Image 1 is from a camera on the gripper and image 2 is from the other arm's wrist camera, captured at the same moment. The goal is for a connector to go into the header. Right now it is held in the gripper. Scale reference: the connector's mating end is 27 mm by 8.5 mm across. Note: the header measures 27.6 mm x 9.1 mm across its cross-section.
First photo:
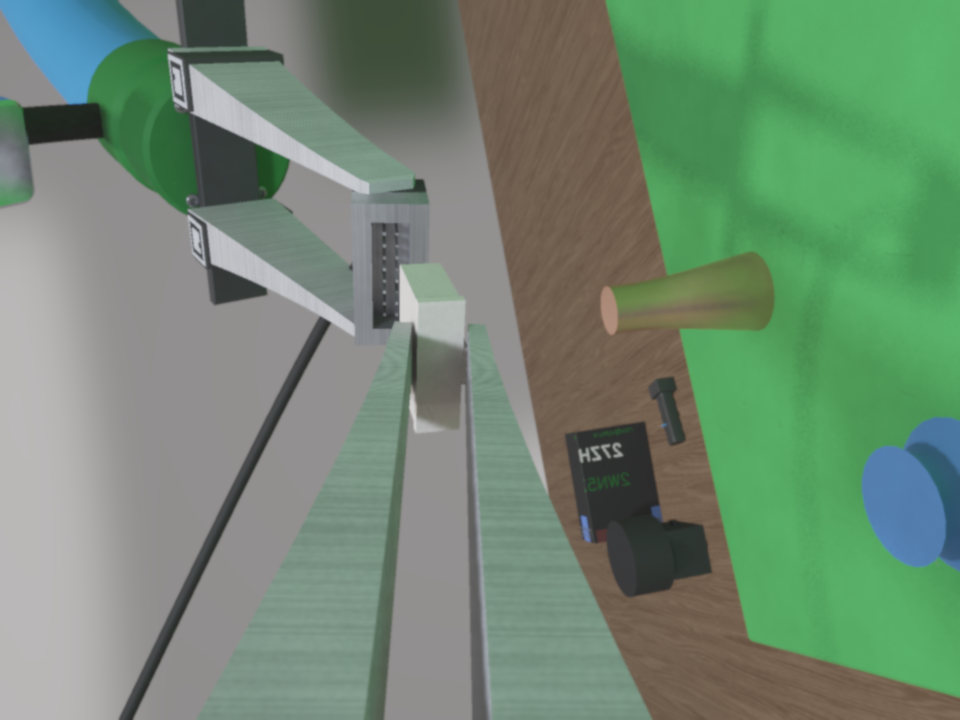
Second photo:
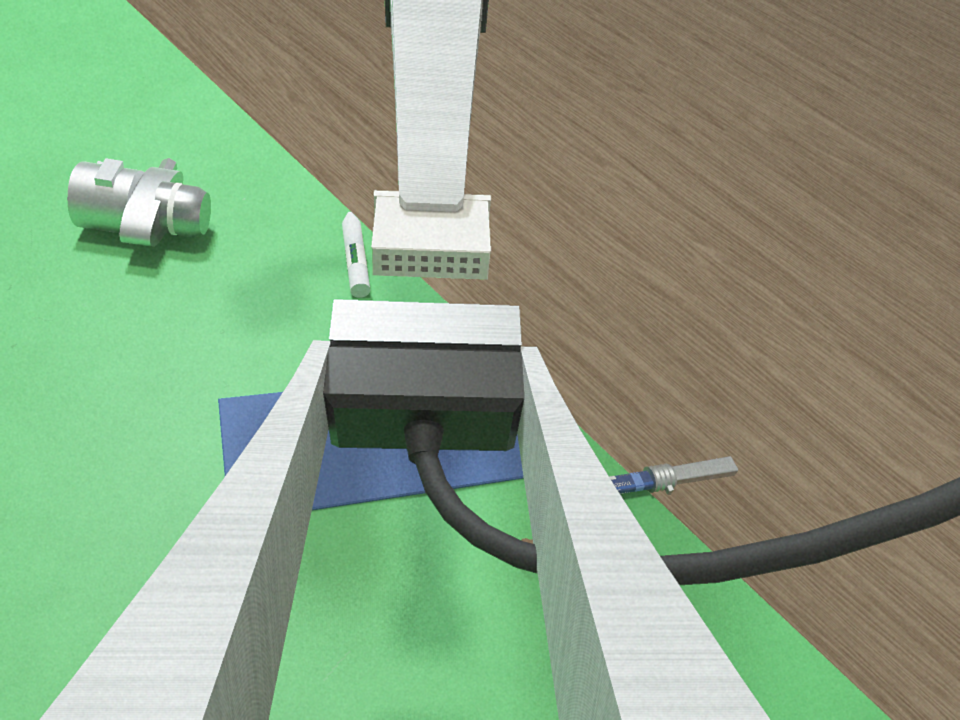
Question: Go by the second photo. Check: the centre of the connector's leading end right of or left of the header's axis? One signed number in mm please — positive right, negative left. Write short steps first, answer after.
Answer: Leading end at (430, 264), header at (426, 331)
Gap along the axis ≈ 24.1 mm
Pushed straight in, it lands at (428, 347)
Its miss has a component of 2.7 px right
Scale that way ≈ 4.77 px/mm
Offset = 2.7 / 4.77 = 0.6 mm
Final answer: 0.6
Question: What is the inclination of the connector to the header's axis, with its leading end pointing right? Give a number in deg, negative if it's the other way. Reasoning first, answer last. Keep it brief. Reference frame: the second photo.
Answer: Leading end at (430, 264)
20 mm back along its center line: (432, 212)
If it were straight, that would be at (432, 204)
The difference has a component of 0.1 px left
At about 4.06 px/mm, that's 0.1 / 4.06 = 0.0 mm
Its back end leans asin(0.0 / 20) = 0° that way
Final answer: 0
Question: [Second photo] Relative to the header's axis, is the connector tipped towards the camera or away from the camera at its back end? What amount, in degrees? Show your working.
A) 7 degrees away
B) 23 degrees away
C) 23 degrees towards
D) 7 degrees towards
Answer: Leading end at (430, 264)
20 mm back along its center line: (432, 212)
If it were straight, that would be at (432, 204)
The difference has a component of 7.7 px away from the camera
At about 3.01 px/mm, that's 7.7 / 3.01 = 2.6 mm
Its back end leans asin(2.6 / 20) = 7° that way, so its leading end points towards the camera
Final answer: A
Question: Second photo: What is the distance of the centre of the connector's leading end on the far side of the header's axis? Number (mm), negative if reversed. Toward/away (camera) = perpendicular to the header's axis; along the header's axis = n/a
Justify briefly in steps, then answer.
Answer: The second photo: leading end at (430, 264), header at (426, 331)
The first photo: leading end at (419, 321), header at (390, 277)
Let g be the gap along the axis, d the offset away from the second photo's camera, and s the offset to the right in the second photo
s ≈ 0.6 mm
In the second photo it looks 15.5 mm out along the axis: 0.78 g - 0.62 d = 15.5
In the first photo it looks 5.4 mm across the axis (right is positive): 1.0 d - 0.06 s = 5.4
Solving: g = 24.2 mm, d = 5.4 mm
Final answer: 5.4
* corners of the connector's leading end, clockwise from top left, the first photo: (399, 264), (439, 262), (436, 374), (399, 377)
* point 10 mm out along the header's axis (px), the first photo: (391, 293)
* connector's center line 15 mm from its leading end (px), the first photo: (432, 353)
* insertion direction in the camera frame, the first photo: [-0.12, -0.47, 0.88]
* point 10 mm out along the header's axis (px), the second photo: (427, 294)
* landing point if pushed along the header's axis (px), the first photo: (413, 279)
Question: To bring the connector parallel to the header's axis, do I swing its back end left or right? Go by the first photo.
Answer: left
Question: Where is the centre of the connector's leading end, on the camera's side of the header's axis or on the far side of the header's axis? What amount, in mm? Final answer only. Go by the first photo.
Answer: 1.1 mm to the far side
